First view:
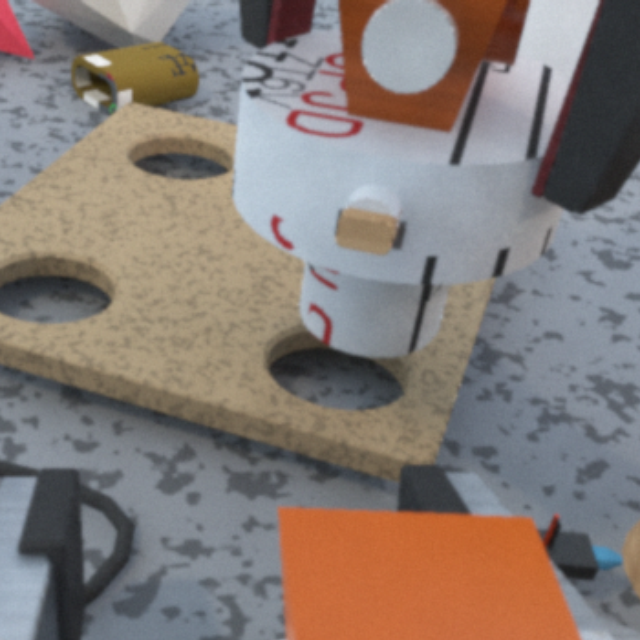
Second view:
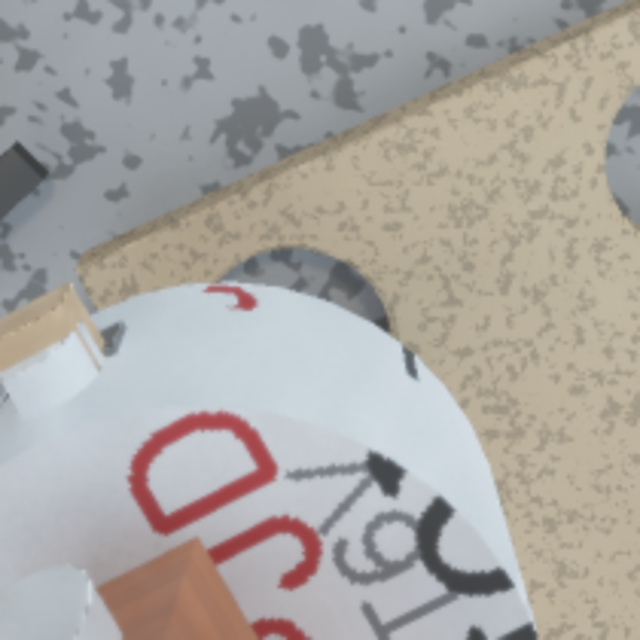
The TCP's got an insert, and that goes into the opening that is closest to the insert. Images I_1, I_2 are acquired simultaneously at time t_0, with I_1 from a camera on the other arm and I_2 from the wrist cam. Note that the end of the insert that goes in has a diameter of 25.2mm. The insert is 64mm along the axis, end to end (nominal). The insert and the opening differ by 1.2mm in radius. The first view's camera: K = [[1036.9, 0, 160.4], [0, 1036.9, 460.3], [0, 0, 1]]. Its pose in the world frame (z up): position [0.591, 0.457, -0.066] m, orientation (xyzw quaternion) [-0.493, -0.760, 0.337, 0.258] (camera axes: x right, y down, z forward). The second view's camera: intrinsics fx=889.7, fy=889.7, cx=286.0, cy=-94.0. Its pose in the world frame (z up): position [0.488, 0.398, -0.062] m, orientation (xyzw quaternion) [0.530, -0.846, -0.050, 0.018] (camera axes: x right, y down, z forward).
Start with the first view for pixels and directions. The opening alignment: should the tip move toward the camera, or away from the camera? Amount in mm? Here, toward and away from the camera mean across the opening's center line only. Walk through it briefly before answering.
The first view: tip at (368, 319), opening at (338, 364)
The second view: tip at (245, 396), opening at (293, 345)
Let g be the gap along the axis, d the offset away from the first view's camera, and s the offset to the right in the first view
s ≈ 3.6 mm
In the first view it looks 9.0 mm out along the axis: 0.84 g + 0.55 d - 0.01 s = 9.0
In the second view it looks -5.8 mm across the axis (right is positive): 0.58 d - 0.82 s = -5.8
Solving: g = 14.0 mm, d = -4.9 mm
Answer: 4.9 mm away
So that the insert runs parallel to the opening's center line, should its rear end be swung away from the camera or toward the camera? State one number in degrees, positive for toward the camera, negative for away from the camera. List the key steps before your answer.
If it were straight, the insert would be seen about 59° from end-on
It's seen about 58° from end-on
Its rear end leans 59 - 58 = 1° toward the camera, so its tip points away from the camera
Answer: -1
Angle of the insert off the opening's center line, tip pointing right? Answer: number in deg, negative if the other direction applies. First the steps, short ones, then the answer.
Tip at (368, 319)
50 mm back along its center line: (424, 36)
If it were straight, that would be at (430, 34)
The difference has a component of 5.7 px left
At about 6.8 px/mm, that's 5.7 / 6.8 = 0.8 mm
Its rear end leans asin(0.8 / 50) = 1° that way, so its tip points right
Answer: 1
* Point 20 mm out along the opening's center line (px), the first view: (357, 273)
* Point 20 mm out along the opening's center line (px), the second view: (291, 447)
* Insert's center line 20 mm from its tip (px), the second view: (231, 518)
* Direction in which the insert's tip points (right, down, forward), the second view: [0.03, -0.07, 1.00]
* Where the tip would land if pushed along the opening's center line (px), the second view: (252, 331)
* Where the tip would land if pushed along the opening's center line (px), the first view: (354, 382)
